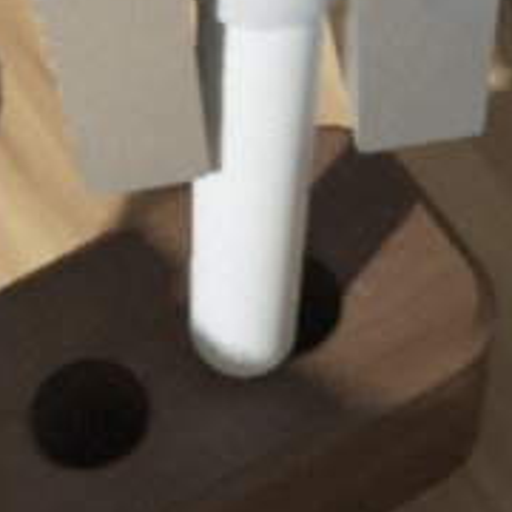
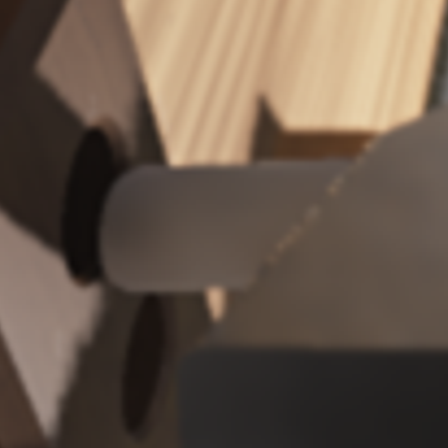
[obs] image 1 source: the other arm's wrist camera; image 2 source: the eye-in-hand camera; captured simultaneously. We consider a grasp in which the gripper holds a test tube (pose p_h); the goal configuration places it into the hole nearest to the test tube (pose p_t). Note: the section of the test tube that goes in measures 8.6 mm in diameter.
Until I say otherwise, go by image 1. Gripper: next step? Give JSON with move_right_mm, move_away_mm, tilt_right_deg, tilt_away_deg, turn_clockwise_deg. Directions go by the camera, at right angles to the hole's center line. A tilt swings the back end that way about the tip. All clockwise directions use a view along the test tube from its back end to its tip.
{"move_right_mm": 3.8, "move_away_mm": 3.6, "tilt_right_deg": -5, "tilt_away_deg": -5, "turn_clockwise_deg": 0}
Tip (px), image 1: x=242, y=336
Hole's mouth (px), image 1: x=284, y=298
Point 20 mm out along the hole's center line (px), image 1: x=276, y=175
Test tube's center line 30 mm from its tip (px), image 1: x=255, y=110
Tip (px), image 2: x=127, y=228
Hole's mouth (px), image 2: x=96, y=200
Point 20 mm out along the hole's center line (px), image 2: x=385, y=204
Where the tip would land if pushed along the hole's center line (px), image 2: x=118, y=228
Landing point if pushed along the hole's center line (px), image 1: x=243, y=339
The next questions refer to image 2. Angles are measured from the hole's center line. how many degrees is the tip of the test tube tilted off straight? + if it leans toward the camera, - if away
-7°
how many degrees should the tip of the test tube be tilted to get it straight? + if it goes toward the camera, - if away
+7°
